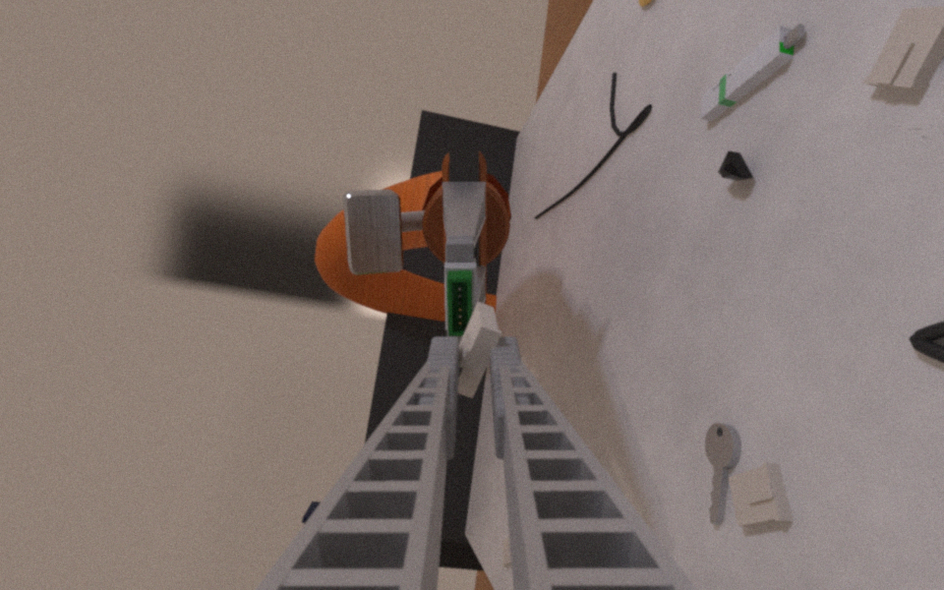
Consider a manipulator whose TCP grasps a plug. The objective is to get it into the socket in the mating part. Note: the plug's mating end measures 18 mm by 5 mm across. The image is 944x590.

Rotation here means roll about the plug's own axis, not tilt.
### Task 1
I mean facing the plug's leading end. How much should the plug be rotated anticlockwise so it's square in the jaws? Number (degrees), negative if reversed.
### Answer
-22
